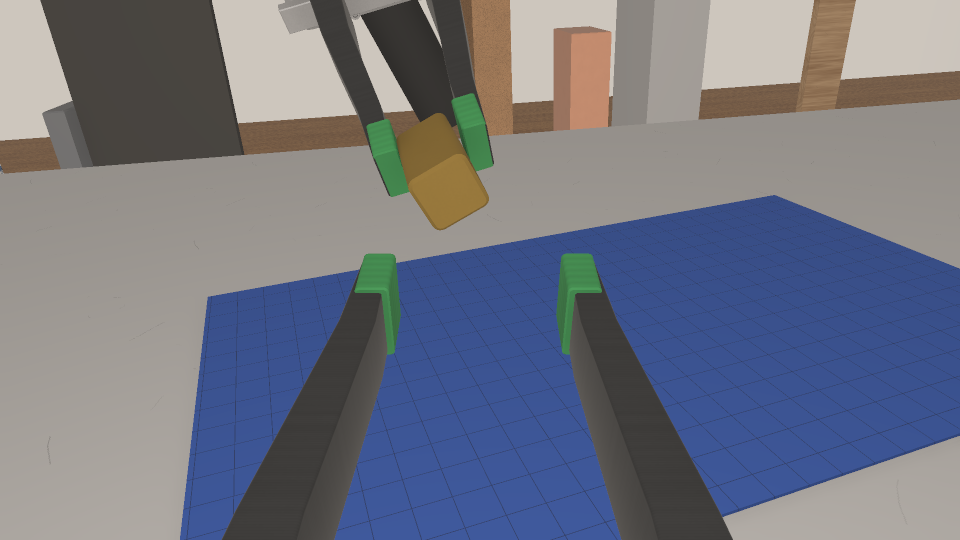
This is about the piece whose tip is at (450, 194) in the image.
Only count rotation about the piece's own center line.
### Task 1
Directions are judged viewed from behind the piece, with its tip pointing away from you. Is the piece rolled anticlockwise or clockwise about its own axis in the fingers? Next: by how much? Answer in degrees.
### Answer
13.7° clockwise

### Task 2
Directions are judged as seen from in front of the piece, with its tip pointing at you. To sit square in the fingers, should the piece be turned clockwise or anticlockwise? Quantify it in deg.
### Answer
13.7° clockwise

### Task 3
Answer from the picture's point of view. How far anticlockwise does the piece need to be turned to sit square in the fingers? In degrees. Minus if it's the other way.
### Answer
-13.7

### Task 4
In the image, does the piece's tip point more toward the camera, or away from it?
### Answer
toward
